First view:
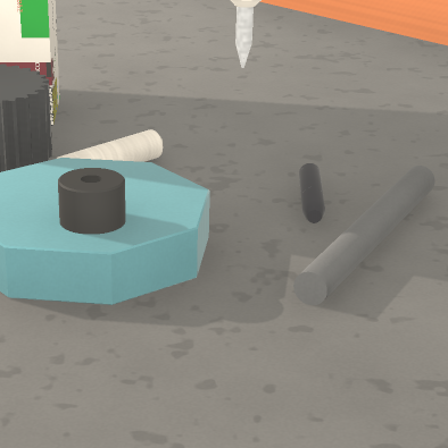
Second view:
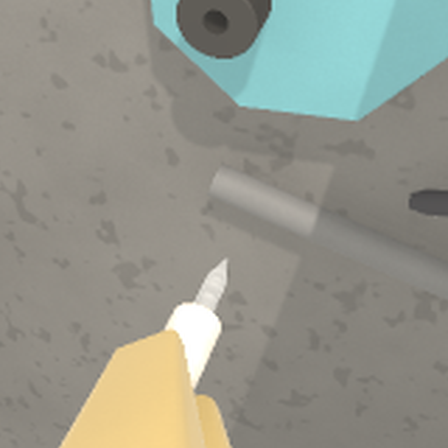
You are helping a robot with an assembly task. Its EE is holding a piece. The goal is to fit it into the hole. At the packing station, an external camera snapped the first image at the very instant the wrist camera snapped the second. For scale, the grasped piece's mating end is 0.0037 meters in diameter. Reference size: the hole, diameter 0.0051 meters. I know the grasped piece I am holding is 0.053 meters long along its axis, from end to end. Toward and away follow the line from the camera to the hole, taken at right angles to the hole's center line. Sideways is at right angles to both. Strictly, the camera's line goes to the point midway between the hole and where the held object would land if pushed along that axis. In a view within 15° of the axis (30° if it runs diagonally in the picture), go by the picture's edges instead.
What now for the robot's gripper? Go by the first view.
Move the piece 35.2 mm to the left and 3.2 mm nearer to the camera. Then slide it straight in.
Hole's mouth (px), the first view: (91, 178)
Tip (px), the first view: (242, 67)
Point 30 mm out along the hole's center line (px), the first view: (87, 51)
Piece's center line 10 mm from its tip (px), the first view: (244, 23)
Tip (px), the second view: (226, 259)
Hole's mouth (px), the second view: (215, 22)
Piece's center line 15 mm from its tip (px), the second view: (198, 317)
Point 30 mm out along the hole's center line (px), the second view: (156, 109)
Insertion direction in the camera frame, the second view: [0.35, -0.54, 0.77]
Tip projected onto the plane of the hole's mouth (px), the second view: (264, 176)
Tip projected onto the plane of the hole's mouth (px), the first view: (238, 174)
